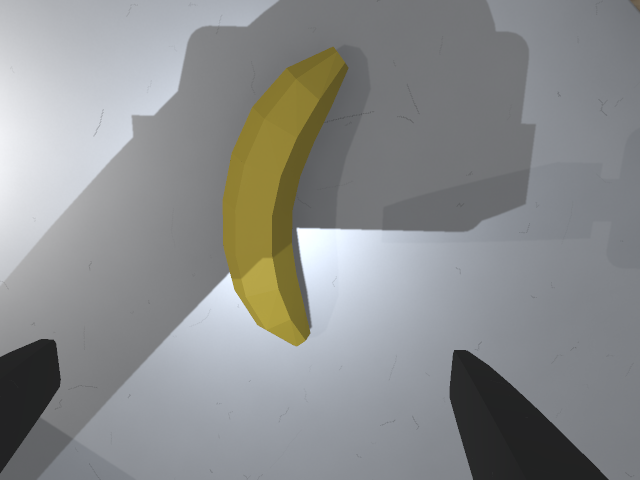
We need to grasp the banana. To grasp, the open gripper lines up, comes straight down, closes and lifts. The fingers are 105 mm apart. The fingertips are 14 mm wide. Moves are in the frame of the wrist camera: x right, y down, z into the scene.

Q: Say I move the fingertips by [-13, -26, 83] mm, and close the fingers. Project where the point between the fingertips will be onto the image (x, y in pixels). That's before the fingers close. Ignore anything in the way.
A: [244, 259]

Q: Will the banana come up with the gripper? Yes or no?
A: Yes

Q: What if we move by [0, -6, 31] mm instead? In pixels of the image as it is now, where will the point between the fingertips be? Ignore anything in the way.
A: [265, 327]

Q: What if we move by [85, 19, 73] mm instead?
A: [490, 373]

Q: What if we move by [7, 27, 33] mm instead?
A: [288, 427]

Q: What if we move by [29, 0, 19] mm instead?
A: [356, 352]

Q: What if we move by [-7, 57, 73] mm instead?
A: [258, 468]

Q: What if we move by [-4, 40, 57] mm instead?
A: [259, 440]

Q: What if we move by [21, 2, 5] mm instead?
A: [332, 368]
